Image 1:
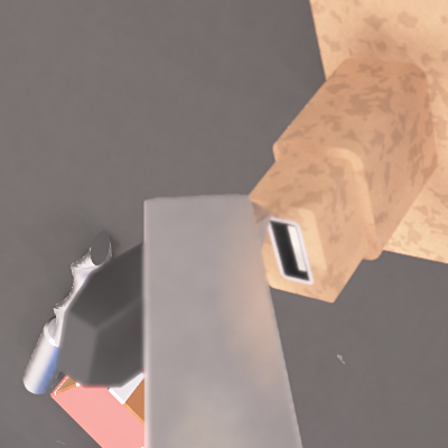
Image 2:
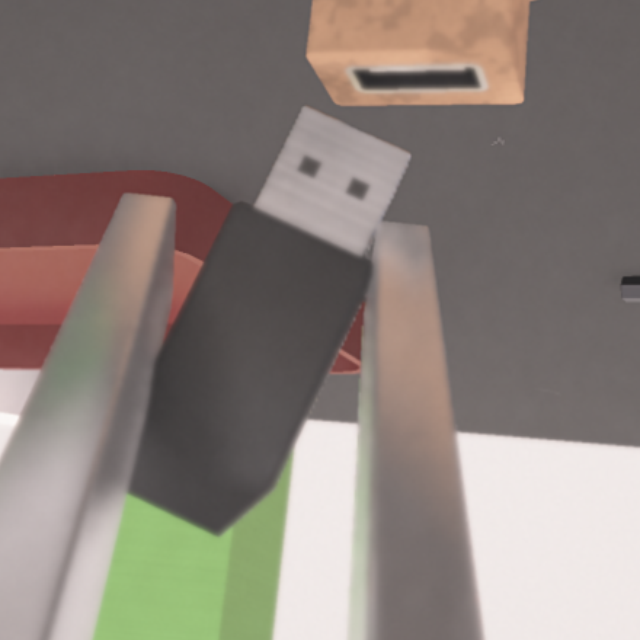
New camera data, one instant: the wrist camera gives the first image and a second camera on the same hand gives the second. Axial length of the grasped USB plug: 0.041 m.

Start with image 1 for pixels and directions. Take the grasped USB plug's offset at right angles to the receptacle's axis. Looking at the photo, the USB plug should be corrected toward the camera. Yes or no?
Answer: No
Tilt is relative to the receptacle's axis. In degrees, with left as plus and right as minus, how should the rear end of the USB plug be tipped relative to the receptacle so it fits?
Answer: -12°
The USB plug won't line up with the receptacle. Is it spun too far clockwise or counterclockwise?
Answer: It's spun 18° too far clockwise.
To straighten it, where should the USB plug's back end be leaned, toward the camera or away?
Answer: It should be leaned away from the camera.
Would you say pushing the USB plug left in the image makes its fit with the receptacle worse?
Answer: Yes
